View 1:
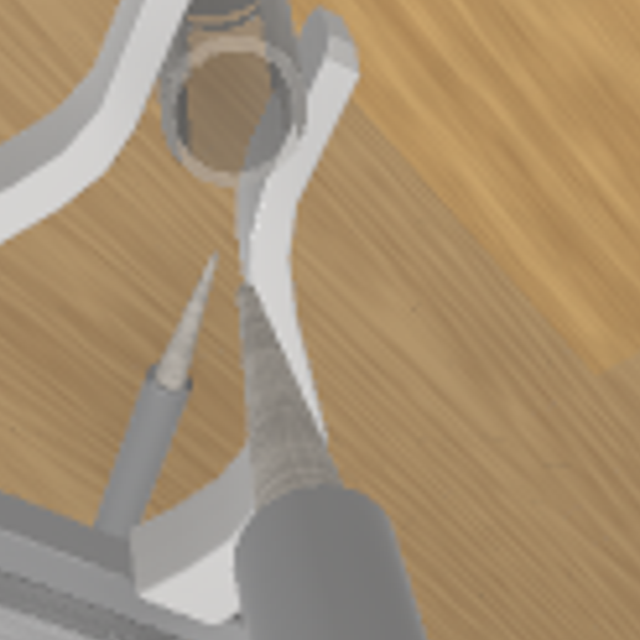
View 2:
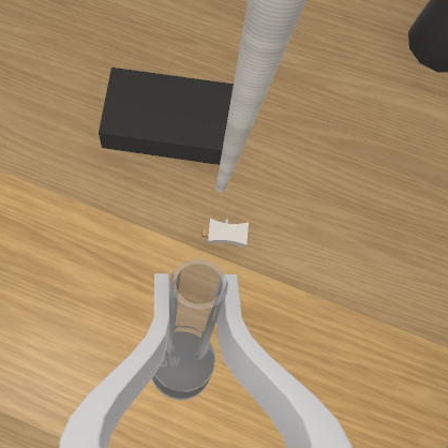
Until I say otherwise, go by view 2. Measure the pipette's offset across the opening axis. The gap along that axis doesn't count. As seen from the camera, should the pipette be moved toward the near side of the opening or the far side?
far
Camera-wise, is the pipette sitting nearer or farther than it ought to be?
nearer
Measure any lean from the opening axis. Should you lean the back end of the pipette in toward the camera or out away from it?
toward
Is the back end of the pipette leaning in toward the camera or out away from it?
away
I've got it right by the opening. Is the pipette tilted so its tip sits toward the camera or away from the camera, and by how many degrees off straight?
Tip toward the camera, 2°
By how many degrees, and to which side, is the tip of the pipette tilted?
3° to the left
